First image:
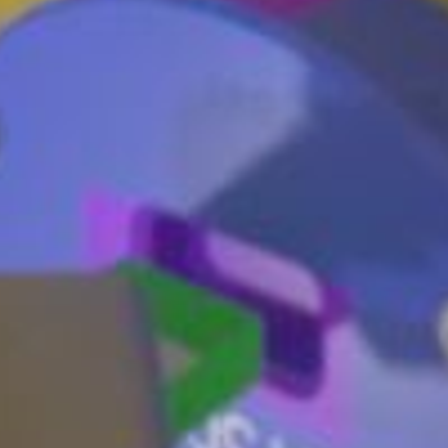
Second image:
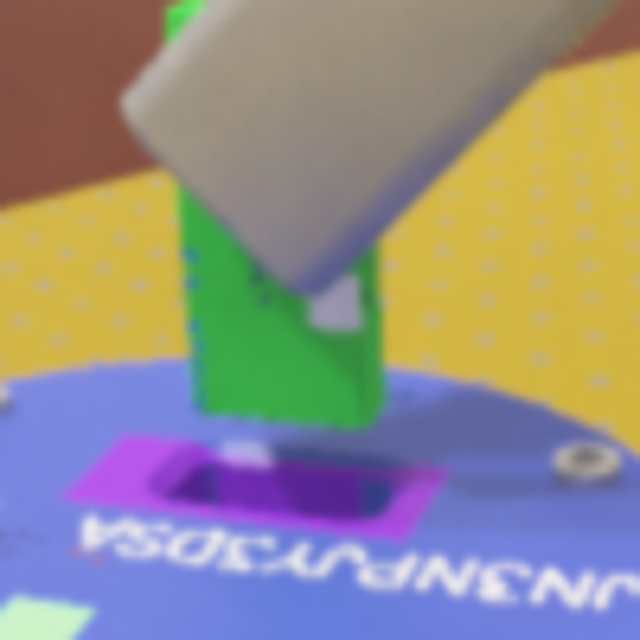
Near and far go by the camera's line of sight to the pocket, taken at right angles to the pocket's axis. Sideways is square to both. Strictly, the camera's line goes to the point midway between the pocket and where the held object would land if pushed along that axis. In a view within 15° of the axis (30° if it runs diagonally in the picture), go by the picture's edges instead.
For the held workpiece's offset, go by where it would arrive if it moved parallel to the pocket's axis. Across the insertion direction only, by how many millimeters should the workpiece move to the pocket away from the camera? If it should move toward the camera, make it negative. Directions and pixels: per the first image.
+1 mm
